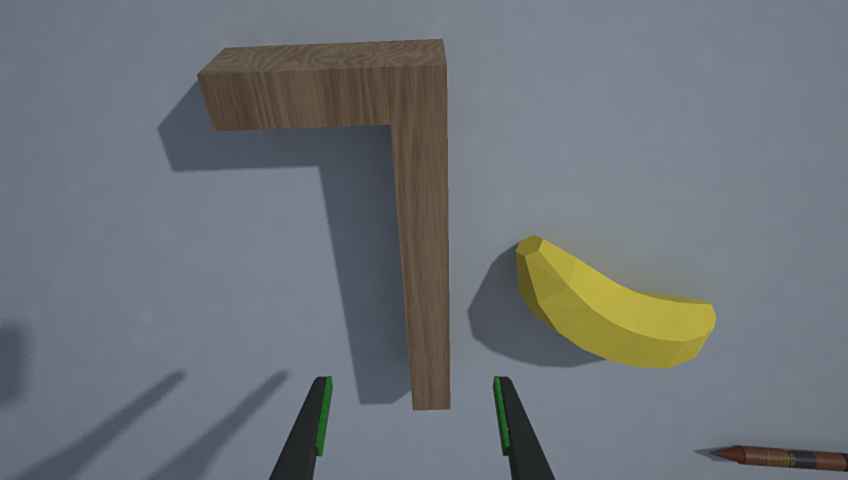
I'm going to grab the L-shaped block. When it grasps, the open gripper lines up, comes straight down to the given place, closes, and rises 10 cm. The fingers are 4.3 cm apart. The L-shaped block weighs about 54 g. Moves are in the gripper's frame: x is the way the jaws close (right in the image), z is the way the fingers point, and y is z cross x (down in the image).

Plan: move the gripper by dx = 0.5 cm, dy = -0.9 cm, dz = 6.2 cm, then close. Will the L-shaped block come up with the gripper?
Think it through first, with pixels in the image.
Open fingertips: (367, 222) and (489, 223)
Their height above the table: 1.7 cm
Way in: clear.
The fingers overlap it by 0.8 cm from their tips.
Width at the pads: 1.6 cm
Once gripped, the pads press on it head-on.
Weight: about 54 g
Center of mass: (399, 220), 0.9 cm horizontally from the middle of where it's gripped
The pads can hold that.
Answer: Yes

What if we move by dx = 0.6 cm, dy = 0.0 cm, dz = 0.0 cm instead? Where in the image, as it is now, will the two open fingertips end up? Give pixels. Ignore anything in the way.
(356, 381) and (517, 381)
